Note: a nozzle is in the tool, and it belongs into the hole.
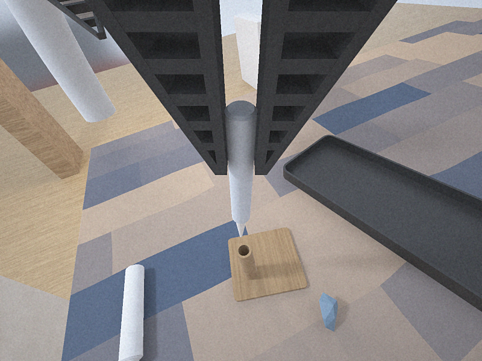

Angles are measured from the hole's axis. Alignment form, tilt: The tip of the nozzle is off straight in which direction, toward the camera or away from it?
The tip is off straight by 8° away from the camera.

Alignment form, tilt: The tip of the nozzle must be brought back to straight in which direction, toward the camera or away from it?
The tip must be brought back 8° toward the camera.

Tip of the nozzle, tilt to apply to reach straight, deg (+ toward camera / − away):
8°

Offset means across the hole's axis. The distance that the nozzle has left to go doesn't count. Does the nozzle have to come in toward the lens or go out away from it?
in

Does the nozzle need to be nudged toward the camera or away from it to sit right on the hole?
Toward it

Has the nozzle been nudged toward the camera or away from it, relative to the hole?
Away from it

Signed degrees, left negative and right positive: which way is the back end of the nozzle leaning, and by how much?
+7°

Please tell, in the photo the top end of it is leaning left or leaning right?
right

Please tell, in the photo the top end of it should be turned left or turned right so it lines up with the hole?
left
